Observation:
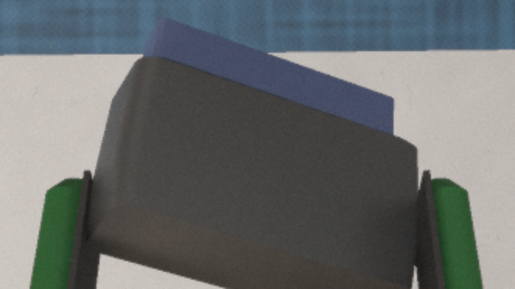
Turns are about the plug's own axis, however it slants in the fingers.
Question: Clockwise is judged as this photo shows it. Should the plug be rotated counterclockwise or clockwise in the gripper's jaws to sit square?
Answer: Counterclockwise
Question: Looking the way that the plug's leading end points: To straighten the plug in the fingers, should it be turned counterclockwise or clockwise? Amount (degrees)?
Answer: Counterclockwise, 24 deg
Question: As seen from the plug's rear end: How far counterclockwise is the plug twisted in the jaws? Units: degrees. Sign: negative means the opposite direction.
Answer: -24
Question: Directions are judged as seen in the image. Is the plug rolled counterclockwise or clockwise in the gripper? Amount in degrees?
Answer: Clockwise, 24 deg
